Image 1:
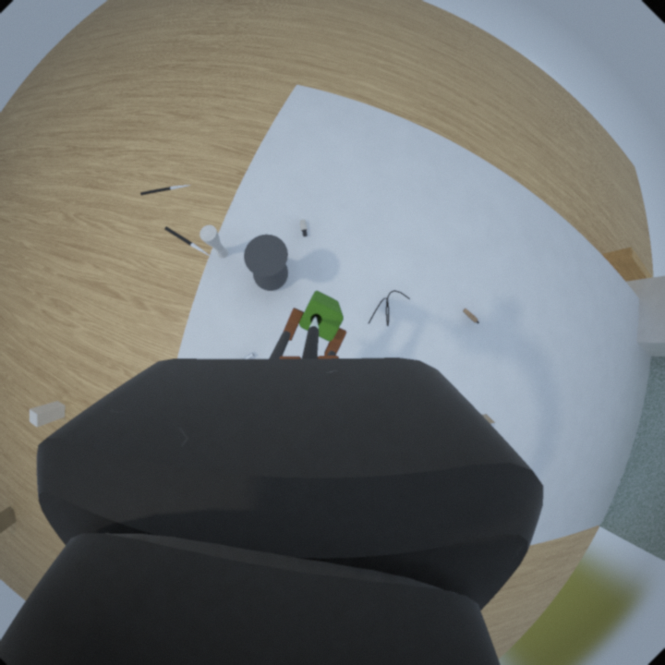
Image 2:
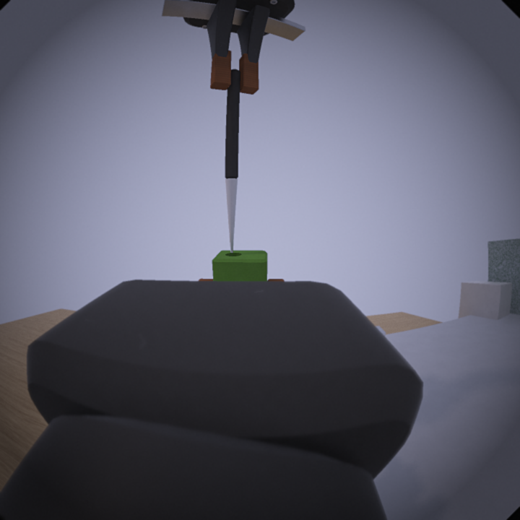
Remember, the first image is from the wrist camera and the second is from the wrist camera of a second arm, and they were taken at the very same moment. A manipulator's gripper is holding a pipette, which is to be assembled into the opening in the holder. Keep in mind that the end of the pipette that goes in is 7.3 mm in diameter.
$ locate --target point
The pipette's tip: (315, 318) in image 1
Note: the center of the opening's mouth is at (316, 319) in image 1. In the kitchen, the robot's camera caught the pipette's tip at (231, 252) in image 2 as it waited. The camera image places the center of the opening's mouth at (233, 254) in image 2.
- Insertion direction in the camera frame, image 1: [0.00, -0.25, 0.97]
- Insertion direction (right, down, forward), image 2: [0.00, 0.96, 0.27]
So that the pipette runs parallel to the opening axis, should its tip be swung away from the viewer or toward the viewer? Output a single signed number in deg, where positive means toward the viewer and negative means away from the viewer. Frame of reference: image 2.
0.7
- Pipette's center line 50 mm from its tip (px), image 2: (231, 167)
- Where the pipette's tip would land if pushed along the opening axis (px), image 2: (231, 254)
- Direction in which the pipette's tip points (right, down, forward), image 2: [-0.01, 0.96, 0.28]
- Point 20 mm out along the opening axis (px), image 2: (232, 220)
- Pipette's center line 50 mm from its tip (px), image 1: (313, 333)
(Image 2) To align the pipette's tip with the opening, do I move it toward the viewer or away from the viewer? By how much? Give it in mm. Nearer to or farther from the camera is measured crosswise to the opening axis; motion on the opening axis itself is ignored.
Toward, 1.0 mm
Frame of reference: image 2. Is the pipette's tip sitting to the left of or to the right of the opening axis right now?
Left
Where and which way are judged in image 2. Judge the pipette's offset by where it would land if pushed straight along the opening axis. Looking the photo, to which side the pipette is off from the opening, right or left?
Left
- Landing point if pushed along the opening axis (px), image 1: (315, 318)
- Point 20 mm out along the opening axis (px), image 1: (315, 324)
